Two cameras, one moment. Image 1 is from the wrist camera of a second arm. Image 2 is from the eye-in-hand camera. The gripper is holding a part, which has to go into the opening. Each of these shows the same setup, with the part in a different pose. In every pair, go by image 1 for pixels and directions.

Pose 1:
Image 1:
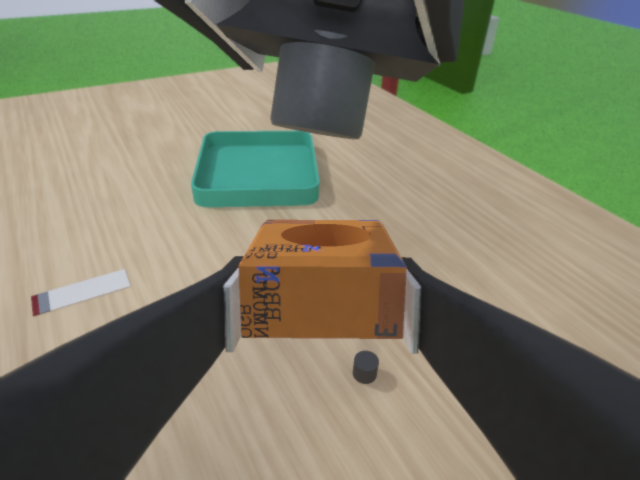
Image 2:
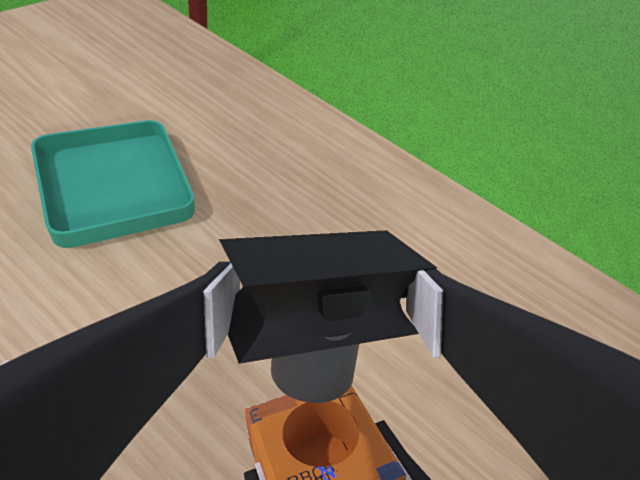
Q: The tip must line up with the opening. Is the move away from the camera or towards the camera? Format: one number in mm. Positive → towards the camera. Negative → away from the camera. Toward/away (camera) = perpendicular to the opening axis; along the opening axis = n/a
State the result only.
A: -0.7
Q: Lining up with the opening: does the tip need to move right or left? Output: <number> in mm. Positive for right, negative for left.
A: 3.2
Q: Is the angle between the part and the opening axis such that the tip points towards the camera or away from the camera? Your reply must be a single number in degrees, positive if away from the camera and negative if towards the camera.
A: -5
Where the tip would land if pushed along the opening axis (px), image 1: (315, 234)

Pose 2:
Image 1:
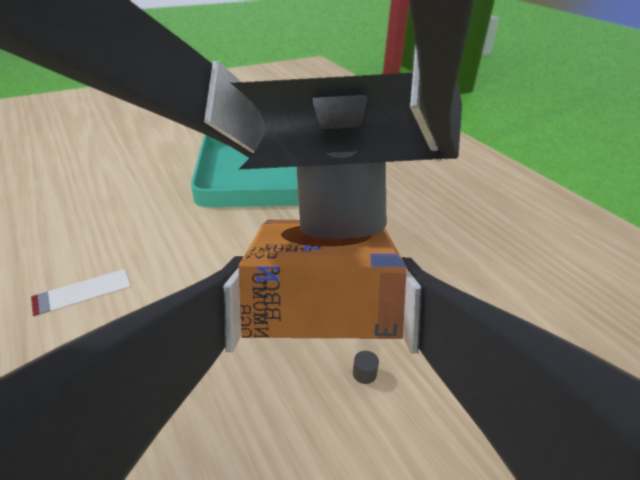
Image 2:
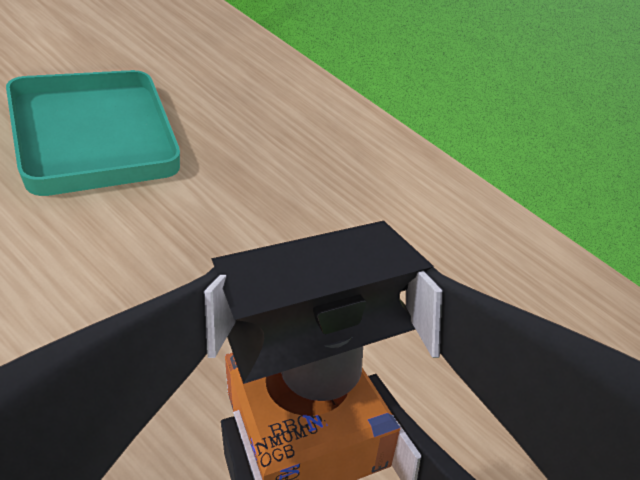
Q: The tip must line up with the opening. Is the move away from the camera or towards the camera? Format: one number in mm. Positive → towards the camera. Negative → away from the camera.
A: 1.5
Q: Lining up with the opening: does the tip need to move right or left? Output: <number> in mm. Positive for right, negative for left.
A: -5.1
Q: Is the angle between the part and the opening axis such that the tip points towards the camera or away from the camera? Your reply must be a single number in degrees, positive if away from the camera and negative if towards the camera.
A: -1
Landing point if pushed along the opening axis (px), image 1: (343, 233)

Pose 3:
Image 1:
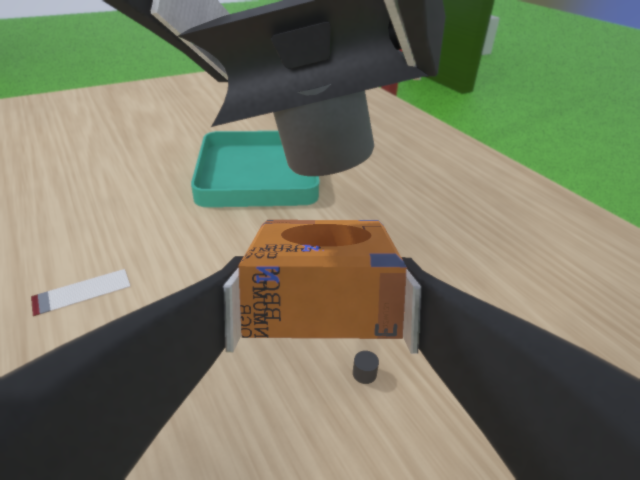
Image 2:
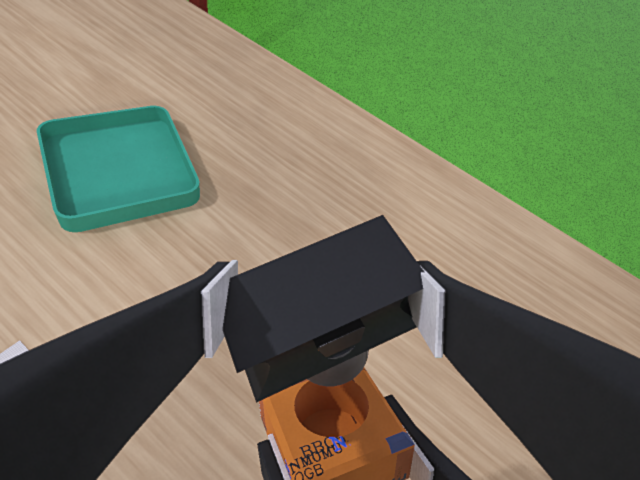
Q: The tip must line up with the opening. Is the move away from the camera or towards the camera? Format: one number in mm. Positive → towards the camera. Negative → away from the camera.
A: 4.0
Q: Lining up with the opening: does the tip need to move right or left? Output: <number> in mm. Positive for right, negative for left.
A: -1.3
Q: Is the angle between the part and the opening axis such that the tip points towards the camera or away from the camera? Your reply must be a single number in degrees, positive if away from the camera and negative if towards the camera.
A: 17
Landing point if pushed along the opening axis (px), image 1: (330, 230)

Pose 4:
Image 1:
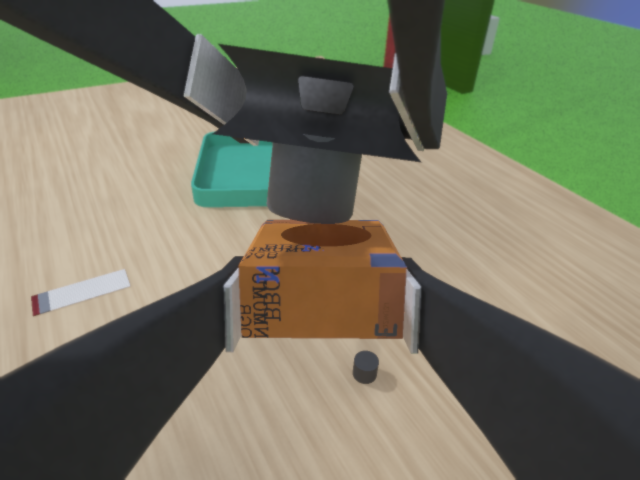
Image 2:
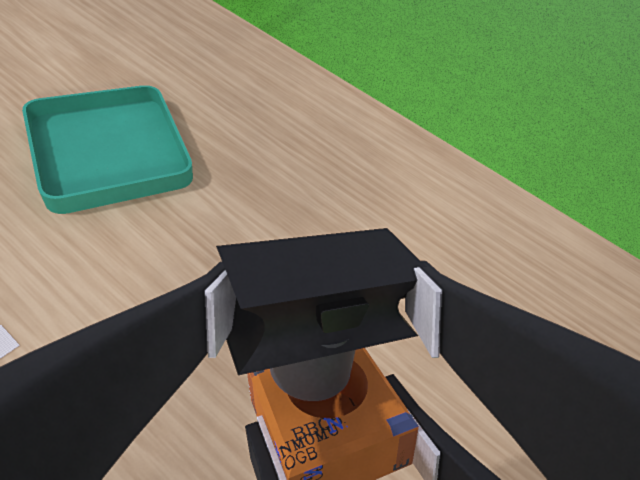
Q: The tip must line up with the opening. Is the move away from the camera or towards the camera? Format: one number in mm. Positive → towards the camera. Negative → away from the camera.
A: 2.3
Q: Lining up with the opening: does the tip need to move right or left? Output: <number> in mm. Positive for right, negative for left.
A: 5.0
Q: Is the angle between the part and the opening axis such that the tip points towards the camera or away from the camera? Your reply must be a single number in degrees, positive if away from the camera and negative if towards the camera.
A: 2
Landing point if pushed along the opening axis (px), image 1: (309, 232)

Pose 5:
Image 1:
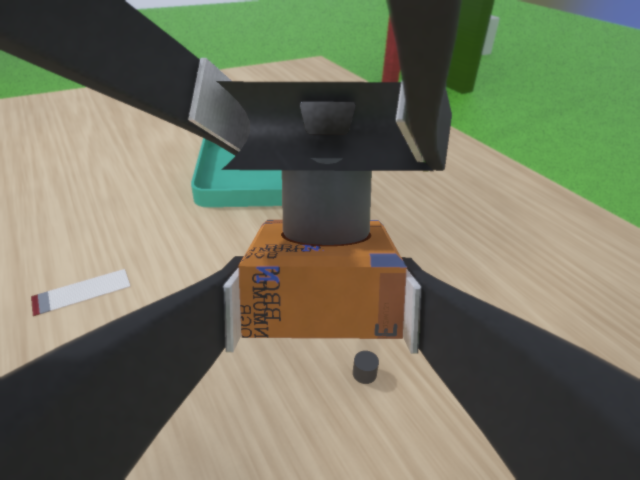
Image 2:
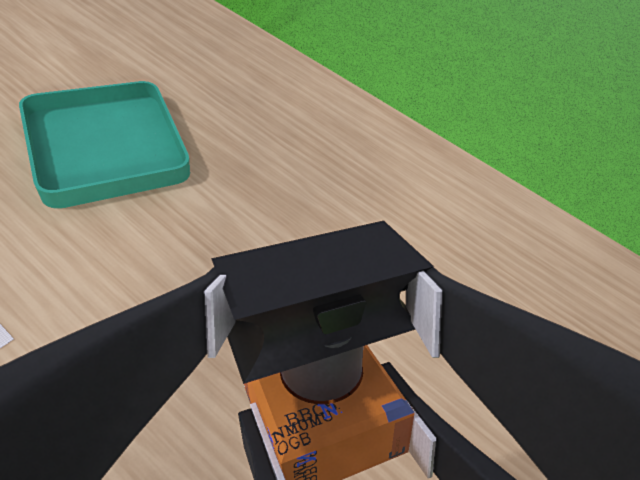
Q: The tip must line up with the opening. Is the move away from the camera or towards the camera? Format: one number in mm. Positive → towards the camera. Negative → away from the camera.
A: 0.0
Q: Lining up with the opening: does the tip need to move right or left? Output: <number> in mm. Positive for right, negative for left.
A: 0.0
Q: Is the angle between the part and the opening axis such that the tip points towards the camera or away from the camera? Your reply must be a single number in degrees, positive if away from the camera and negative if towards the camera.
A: 0
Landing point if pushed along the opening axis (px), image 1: (326, 234)
